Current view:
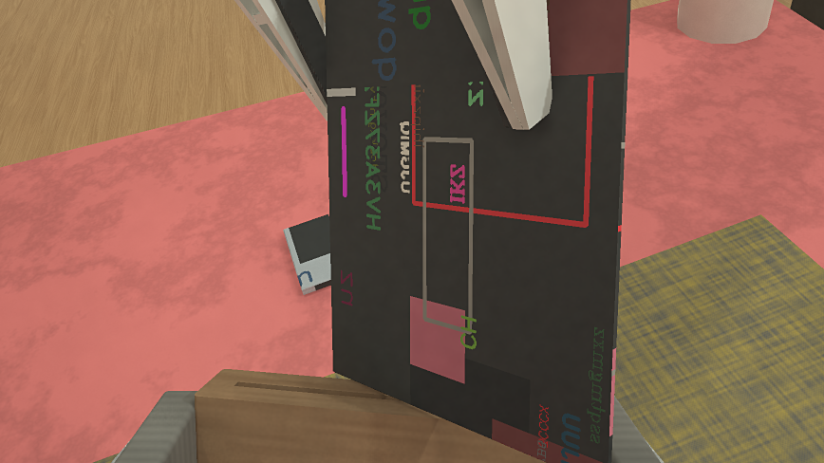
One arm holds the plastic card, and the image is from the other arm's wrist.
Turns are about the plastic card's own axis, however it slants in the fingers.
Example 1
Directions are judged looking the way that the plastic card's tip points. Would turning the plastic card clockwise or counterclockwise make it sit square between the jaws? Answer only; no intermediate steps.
clockwise
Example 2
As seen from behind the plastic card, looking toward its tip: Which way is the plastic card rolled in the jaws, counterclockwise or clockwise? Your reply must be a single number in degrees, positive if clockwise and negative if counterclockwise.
-8
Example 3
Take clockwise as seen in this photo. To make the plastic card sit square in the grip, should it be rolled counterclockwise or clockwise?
clockwise
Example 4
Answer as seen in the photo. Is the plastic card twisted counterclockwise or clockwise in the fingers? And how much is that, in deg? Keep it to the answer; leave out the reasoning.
8° counterclockwise
